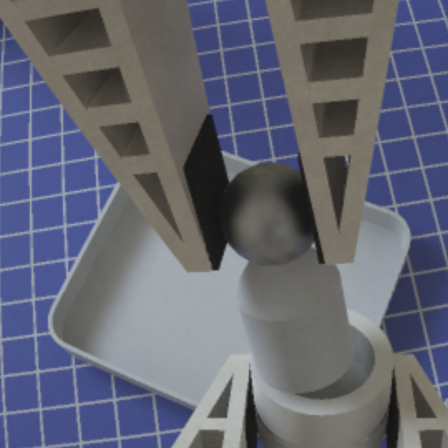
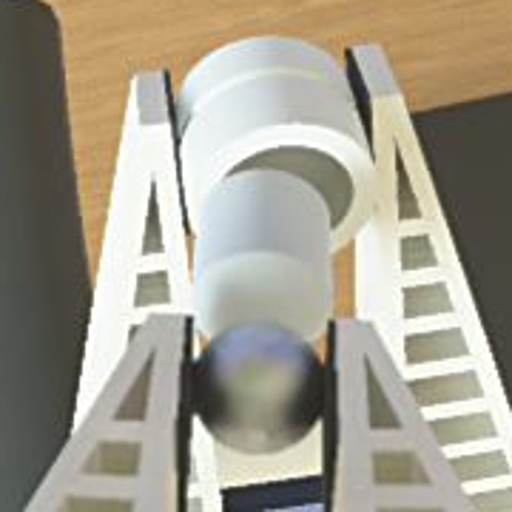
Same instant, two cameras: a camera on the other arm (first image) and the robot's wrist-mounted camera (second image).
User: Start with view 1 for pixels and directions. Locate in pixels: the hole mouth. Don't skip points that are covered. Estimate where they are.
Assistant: [321, 357]
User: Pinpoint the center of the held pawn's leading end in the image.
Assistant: [304, 357]
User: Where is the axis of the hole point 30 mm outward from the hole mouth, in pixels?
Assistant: [321, 246]
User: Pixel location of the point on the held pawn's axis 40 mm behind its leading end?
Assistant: [264, 188]
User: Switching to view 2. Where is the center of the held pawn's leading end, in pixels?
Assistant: [264, 220]
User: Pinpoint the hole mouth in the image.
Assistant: [283, 200]
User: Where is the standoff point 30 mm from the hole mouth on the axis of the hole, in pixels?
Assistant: [317, 349]
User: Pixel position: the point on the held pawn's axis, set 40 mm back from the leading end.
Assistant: [257, 416]
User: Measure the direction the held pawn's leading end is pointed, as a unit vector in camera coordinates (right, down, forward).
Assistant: [-0.01, -0.52, 0.86]
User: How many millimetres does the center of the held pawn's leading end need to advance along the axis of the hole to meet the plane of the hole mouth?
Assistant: 1.9 mm
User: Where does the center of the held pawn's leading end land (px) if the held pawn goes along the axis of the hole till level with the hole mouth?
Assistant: [262, 211]
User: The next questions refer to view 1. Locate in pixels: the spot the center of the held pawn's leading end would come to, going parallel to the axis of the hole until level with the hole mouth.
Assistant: [305, 364]
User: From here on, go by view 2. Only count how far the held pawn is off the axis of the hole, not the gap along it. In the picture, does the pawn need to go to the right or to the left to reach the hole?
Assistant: It needs to go to the right.
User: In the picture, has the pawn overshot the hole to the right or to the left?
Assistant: It has overshot to the left.
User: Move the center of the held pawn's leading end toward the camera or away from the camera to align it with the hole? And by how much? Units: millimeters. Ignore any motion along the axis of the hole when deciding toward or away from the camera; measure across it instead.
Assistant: toward, 1.4 mm
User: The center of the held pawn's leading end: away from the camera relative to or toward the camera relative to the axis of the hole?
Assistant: away
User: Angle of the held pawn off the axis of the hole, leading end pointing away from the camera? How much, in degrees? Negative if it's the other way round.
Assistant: +6
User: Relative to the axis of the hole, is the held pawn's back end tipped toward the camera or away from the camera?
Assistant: toward
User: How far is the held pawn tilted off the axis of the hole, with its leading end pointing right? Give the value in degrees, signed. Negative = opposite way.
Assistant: +8
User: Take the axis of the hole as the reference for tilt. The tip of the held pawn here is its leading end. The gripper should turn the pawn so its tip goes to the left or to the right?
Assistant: So the tip goes to the left.
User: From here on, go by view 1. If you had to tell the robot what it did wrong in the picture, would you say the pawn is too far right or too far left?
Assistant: I'd say it's too far left.
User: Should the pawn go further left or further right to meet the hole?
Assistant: right
